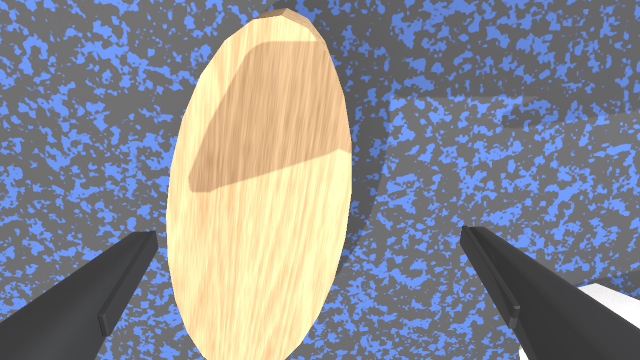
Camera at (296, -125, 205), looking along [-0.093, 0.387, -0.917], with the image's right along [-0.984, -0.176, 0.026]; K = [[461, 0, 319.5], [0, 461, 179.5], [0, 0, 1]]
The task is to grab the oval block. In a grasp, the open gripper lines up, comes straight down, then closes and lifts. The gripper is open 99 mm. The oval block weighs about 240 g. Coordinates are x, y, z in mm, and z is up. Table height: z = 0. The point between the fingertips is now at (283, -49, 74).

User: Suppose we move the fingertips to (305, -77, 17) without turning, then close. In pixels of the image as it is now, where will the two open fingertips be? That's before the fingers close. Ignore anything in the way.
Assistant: (146, 103) and (387, 101)

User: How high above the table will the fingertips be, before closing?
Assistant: 17 mm

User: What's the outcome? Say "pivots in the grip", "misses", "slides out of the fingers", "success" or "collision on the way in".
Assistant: success
